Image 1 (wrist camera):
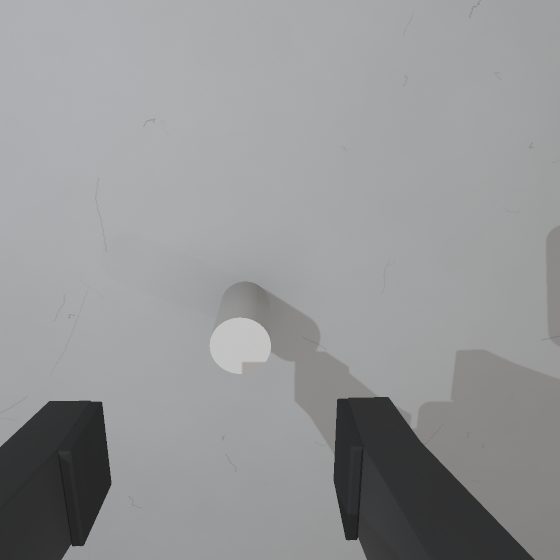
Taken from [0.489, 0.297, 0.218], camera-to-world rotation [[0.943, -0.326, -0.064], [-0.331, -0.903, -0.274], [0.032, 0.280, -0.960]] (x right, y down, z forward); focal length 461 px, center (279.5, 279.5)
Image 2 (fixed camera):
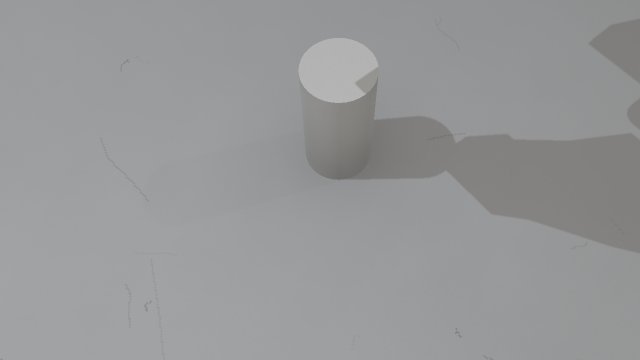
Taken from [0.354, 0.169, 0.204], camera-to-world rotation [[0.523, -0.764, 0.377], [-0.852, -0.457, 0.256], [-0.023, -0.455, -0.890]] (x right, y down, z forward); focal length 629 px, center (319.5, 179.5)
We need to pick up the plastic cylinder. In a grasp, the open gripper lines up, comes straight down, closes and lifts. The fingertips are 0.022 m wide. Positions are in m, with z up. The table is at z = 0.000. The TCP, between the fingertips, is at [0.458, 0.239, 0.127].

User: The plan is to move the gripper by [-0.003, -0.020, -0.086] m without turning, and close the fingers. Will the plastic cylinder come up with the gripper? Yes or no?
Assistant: Yes

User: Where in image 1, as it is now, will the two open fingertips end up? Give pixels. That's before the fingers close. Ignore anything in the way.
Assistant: [189, 357] and [313, 355]

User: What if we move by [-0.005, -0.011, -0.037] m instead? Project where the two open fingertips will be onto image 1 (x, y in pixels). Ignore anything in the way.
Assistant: [146, 403] and [312, 401]

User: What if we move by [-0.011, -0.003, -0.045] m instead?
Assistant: [125, 374] and [285, 373]

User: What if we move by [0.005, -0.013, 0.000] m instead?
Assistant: [151, 480] and [371, 476]

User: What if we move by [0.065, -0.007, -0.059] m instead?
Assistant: [345, 295] and [494, 294]

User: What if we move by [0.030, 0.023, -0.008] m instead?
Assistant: [195, 301] and [423, 299]

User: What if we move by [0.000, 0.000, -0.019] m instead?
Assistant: [131, 399] and [324, 396]

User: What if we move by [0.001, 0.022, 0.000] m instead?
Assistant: [67, 357] and [309, 355]

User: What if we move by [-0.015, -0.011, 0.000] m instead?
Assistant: [69, 499] and [289, 495]
